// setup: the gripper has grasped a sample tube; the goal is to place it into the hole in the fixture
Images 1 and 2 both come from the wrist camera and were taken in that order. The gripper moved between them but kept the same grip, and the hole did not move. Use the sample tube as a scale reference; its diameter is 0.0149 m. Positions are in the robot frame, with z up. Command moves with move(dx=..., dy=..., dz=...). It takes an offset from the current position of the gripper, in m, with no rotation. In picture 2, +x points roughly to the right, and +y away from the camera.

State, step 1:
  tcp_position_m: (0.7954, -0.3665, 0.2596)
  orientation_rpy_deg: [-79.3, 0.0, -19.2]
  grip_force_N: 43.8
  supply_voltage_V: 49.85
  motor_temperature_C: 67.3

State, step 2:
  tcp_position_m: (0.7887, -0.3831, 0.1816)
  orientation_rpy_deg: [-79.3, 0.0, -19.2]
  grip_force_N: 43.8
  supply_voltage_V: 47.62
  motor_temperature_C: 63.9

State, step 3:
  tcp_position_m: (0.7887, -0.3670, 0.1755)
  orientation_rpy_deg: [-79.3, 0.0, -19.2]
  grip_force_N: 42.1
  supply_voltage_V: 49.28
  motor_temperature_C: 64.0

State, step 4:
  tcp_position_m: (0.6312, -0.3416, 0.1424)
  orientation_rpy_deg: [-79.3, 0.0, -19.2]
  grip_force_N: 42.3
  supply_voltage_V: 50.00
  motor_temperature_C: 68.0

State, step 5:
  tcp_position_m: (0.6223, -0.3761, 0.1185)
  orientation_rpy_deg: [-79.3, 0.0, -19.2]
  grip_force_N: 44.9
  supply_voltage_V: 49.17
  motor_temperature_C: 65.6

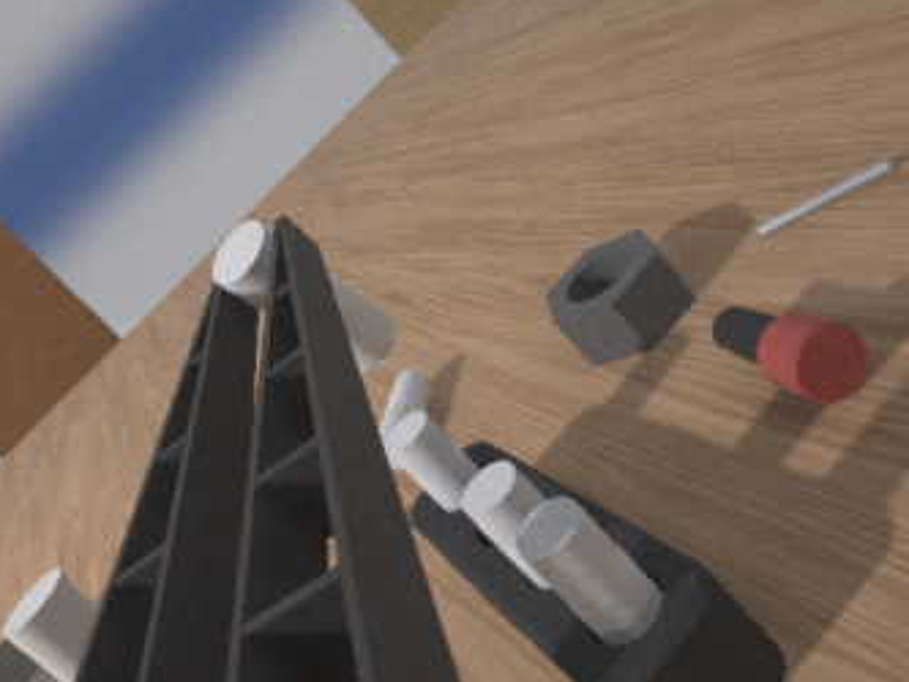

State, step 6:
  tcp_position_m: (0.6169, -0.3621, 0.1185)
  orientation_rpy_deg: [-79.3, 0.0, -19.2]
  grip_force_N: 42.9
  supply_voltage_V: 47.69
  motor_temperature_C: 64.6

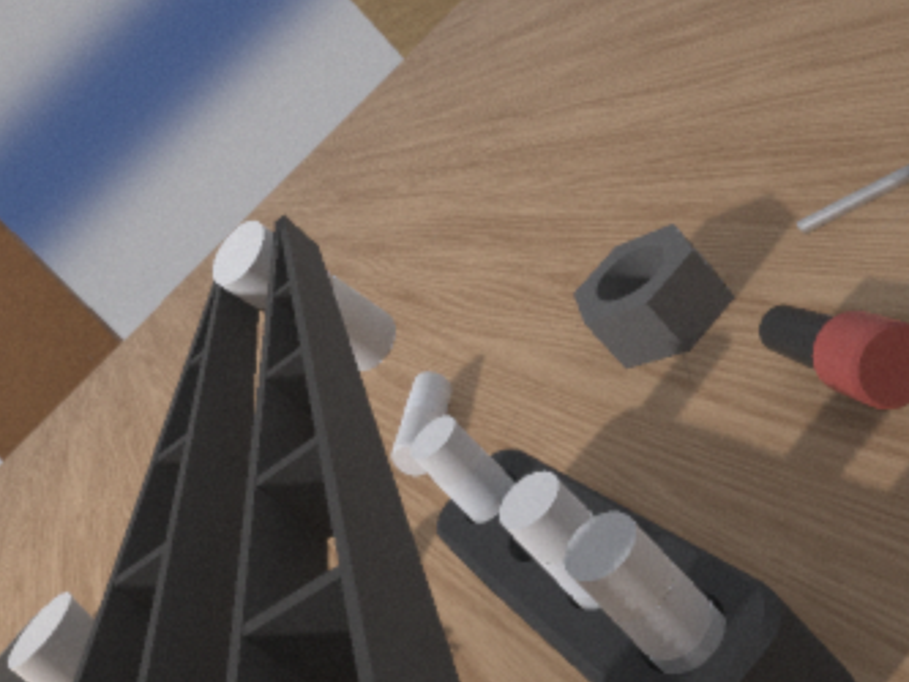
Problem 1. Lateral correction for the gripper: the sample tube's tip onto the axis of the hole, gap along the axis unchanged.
move(dx=-0.0029, dy=0.0030, dz=0.0000)
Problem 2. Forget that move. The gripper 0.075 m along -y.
move(dx=0.0000, dy=-0.0750, dz=0.0000)
